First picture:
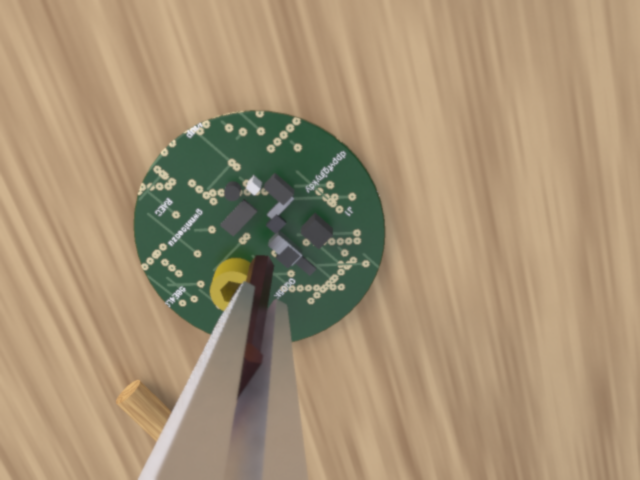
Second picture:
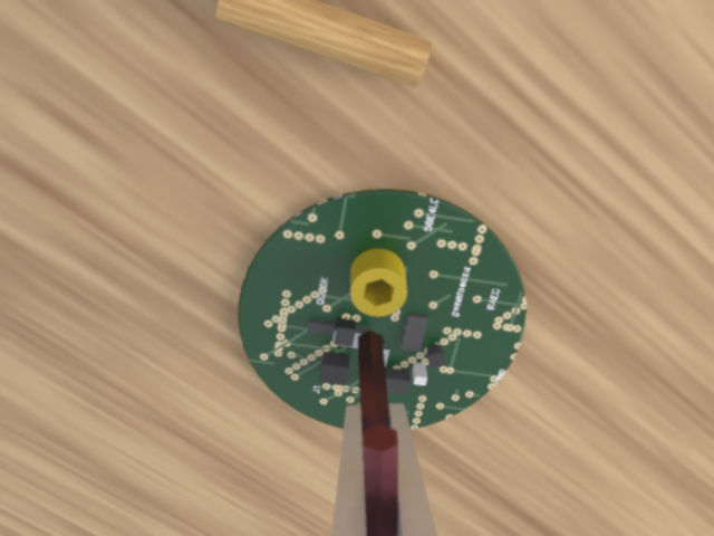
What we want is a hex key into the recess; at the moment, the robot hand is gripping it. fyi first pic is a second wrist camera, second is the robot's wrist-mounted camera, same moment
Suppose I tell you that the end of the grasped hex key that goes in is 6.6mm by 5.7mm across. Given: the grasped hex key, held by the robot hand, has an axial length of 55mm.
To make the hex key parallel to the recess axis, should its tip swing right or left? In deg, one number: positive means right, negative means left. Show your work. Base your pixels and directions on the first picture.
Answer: Tip at (262, 264)
30 mm back along its center line: (251, 315)
If it were straight, that would be at (252, 318)
The difference has a component of 1.5 px left
At about 4.44 px/mm, that's 1.5 / 4.44 = 0.3 mm
Its rear end leans asin(0.3 / 30) = 1° that way, so its tip points right
Answer: -1
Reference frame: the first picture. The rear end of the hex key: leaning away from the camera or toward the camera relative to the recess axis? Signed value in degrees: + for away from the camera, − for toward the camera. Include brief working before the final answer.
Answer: If it were straight, the hex key would be seen about 25° from end-on
It's seen about 23° from end-on
Its rear end leans 25 - 23 = 2° toward the camera, so its tip points away from the camera
Answer: -2
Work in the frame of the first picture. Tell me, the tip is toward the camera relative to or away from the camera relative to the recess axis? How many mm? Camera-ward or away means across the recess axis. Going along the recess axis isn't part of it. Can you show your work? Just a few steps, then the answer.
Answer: The first picture: tip at (262, 264), recess at (233, 292)
The second picture: tip at (369, 340), recess at (378, 292)
Let g be the gap along the axis, d the offset away from the first picture's camera, and s the offset to the right in the first picture
s ≈ 6.0 mm
In the first picture it looks -9.0 mm out along the axis: 0.46 g + 0.89 d - 0.03 s = -9.0
In the second picture it looks 10.8 mm out along the axis: 0.52 g - 0.81 d + 0.25 s = 10.8
Solving: g = 1.4 mm, d = -10.6 mm
Answer: Toward, 10.6 mm
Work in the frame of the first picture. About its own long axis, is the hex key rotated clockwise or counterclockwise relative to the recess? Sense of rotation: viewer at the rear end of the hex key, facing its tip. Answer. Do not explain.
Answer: Counterclockwise
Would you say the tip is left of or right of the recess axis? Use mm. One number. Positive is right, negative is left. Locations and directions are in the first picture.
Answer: 6.0
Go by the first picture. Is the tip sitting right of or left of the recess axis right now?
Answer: Right
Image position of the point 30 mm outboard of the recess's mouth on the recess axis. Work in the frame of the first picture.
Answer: (219, 350)
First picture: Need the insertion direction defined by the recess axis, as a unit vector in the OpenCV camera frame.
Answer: [0.00, -0.38, 0.92]
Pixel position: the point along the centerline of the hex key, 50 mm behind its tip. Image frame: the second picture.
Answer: (380, 509)
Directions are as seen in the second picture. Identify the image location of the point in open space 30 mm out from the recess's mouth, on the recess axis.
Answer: (383, 375)
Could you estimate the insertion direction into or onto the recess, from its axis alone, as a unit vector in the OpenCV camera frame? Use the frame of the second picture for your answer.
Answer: [0.00, -0.50, 0.87]
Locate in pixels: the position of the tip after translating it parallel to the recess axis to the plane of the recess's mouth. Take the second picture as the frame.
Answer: (369, 337)
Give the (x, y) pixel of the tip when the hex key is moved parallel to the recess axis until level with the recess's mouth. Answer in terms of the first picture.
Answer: (262, 262)
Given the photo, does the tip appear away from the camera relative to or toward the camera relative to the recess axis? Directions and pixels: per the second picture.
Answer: Away
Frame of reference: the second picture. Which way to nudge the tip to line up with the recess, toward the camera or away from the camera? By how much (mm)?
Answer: Toward, 11.9 mm
